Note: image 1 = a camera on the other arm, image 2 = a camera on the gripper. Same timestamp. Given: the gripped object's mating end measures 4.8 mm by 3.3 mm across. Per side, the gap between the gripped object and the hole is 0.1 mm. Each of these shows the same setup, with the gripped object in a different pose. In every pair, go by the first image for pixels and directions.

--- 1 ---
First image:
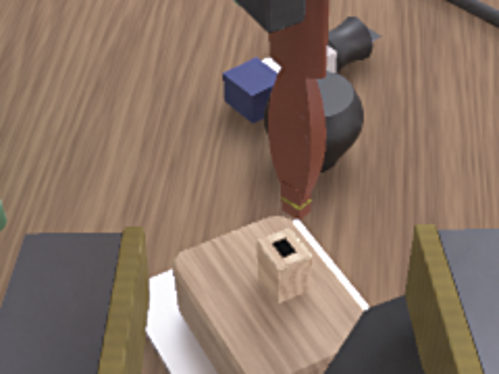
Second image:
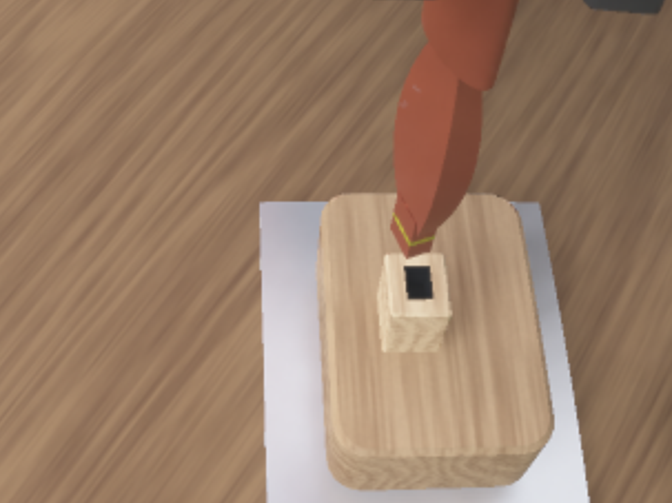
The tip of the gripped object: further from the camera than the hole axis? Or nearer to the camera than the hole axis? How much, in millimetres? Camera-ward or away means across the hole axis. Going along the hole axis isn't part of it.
0.9 mm further
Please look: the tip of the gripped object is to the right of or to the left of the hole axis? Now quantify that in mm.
2.3 mm right
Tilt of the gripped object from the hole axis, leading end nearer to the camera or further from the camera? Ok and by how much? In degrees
0°
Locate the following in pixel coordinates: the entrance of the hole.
[284, 247]
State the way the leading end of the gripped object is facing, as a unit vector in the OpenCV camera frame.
[0.05, 0.62, 0.79]
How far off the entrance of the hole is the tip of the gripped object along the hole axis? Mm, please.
9.5 mm

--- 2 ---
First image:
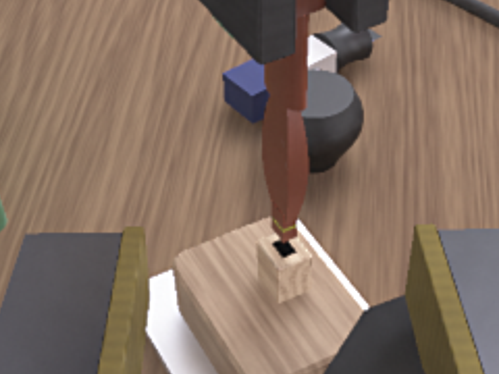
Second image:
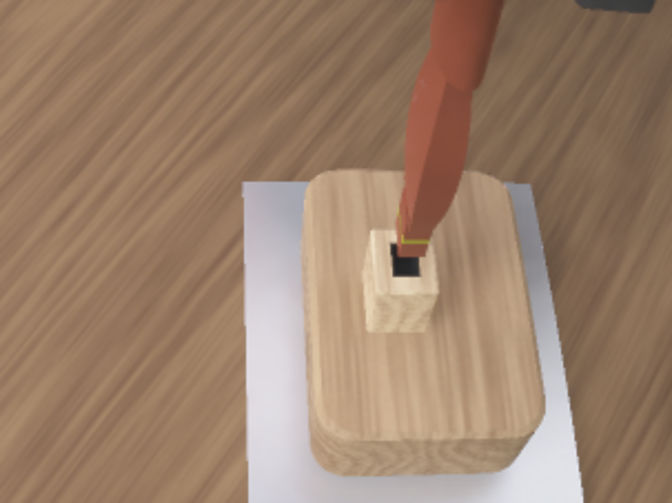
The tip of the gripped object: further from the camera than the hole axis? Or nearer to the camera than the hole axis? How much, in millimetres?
0.0 mm
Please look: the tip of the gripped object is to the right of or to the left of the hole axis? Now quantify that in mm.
0.0 mm
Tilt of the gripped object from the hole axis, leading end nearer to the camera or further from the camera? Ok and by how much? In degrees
0°
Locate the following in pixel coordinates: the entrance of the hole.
[284, 247]
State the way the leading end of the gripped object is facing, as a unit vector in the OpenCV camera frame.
[0.04, 0.62, 0.78]
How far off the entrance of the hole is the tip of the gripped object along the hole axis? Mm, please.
4.3 mm

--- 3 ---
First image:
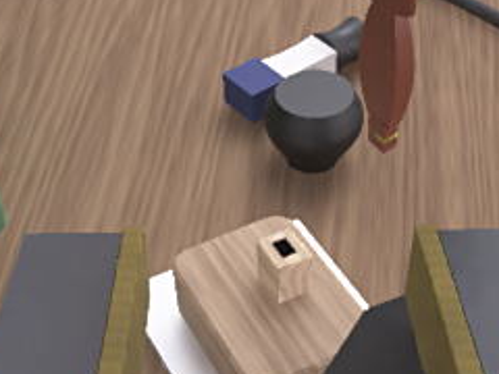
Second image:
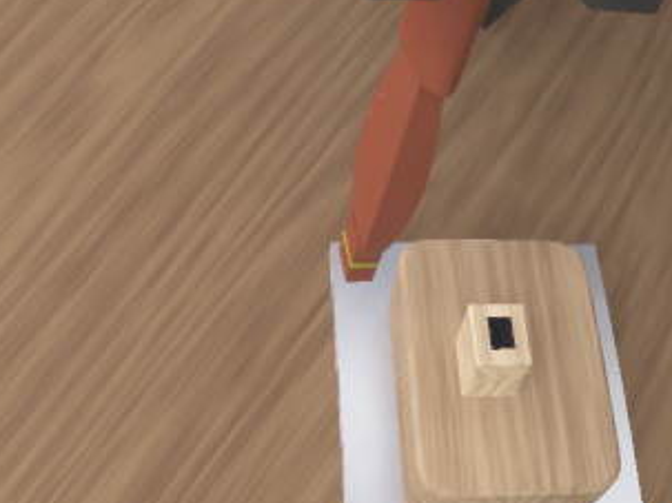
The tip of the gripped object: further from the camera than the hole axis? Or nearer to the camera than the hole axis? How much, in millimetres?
12.6 mm further
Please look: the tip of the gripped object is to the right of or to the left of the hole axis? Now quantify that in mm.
18.3 mm right
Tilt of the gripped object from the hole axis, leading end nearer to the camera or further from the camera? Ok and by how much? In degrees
8° further
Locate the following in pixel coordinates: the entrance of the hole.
[284, 247]
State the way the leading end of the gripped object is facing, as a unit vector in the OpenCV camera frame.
[0.11, 0.51, 0.85]
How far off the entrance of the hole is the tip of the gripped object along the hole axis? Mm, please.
18.0 mm
